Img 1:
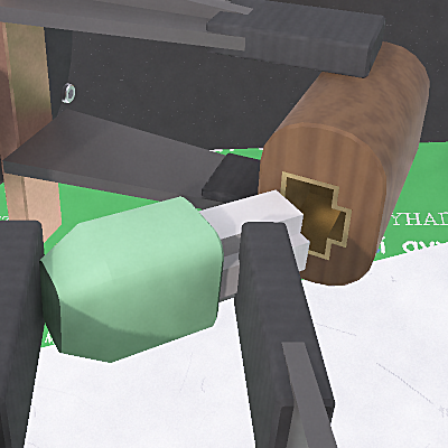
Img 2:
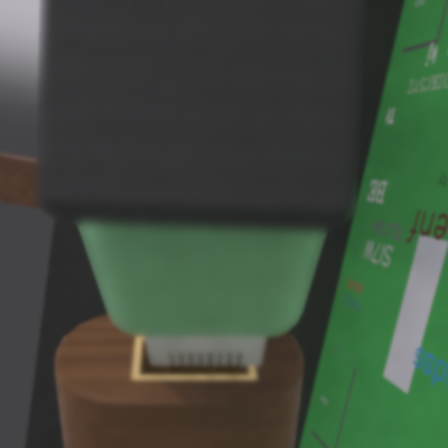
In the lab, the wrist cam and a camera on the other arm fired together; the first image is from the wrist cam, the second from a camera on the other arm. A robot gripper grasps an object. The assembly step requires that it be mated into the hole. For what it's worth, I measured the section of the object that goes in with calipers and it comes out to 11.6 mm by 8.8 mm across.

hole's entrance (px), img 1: (306, 216)
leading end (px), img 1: (285, 233)
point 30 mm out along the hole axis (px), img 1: (226, 352)
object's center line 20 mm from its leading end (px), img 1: (166, 270)
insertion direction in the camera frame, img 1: [0.49, -0.42, 0.76]
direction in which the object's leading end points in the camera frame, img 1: [0.90, -0.18, 0.40]
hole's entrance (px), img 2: (193, 357)
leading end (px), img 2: (205, 337)
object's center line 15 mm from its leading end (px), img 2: (204, 271)
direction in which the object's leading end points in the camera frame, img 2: [0.04, 0.39, 0.92]
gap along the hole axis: 3.9 mm
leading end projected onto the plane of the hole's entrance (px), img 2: (205, 366)
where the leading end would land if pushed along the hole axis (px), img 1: (293, 219)

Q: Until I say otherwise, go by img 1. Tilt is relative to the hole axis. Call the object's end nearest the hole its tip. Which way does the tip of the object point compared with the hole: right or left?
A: Right

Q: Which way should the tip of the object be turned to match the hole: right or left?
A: Left

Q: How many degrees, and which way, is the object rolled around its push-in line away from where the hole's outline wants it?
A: 2° clockwise.

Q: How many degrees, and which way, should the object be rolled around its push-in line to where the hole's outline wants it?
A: 2° counterclockwise.

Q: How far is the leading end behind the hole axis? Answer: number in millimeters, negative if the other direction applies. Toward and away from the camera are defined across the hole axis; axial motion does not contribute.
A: +1.8

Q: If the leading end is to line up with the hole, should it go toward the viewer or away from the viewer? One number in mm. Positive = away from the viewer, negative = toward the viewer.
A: -1.8

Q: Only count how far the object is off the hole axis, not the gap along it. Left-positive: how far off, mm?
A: 1.3 mm

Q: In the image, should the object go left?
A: No

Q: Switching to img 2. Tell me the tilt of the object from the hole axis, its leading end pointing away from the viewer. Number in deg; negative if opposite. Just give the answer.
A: +34

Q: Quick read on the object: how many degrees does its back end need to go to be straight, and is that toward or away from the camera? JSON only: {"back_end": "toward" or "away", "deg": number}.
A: {"back_end": "away", "deg": 34}
